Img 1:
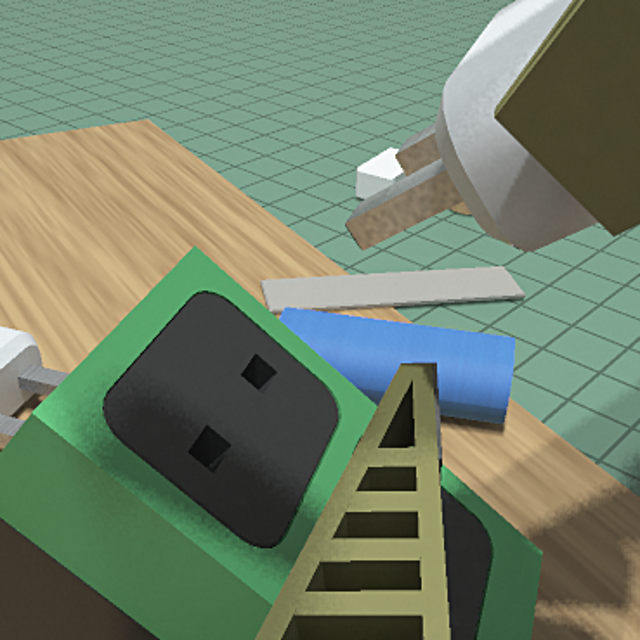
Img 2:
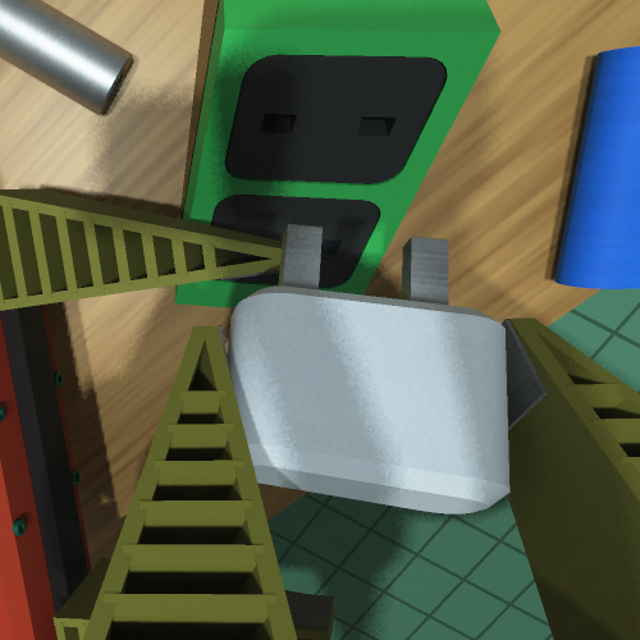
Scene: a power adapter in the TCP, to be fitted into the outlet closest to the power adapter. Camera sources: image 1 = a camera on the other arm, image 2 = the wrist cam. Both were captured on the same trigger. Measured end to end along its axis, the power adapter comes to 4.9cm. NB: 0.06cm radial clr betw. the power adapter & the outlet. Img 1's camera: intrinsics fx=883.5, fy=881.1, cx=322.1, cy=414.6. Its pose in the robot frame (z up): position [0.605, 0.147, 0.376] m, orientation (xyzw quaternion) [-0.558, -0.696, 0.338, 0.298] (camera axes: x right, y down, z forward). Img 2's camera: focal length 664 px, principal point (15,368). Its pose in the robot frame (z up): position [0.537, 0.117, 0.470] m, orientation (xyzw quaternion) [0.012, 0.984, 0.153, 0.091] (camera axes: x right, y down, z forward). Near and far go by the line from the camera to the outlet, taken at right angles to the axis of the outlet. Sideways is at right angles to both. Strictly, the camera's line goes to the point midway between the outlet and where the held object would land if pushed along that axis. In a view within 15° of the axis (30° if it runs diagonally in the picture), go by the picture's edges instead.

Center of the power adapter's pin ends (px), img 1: (384,191)
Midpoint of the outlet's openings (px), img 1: (236,408)
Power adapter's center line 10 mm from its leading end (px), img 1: (449,156)
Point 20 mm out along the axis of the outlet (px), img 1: (310,338)
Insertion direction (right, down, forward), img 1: [-0.61, 0.52, 0.60]
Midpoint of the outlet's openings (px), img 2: (326,125)
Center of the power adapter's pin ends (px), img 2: (362,235)
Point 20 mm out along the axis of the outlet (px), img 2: (335,180)
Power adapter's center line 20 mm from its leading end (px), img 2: (358,330)
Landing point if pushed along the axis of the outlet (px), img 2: (337,97)
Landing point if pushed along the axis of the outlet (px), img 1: (203,378)

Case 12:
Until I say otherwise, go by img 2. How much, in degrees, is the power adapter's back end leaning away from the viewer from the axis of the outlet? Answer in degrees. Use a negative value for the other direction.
13

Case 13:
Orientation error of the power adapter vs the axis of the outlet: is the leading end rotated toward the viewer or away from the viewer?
Toward

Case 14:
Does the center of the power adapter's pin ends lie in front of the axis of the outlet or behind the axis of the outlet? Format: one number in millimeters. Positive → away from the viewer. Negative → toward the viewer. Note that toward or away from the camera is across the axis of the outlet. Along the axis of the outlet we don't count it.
-6.4

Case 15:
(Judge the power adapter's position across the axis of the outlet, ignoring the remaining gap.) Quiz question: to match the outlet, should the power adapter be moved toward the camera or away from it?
Away from it

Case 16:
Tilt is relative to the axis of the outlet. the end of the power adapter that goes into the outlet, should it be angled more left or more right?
left

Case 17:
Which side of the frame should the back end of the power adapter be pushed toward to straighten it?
Right

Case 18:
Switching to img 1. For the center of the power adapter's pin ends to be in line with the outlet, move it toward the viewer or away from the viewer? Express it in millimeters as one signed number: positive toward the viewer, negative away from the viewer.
-0.5
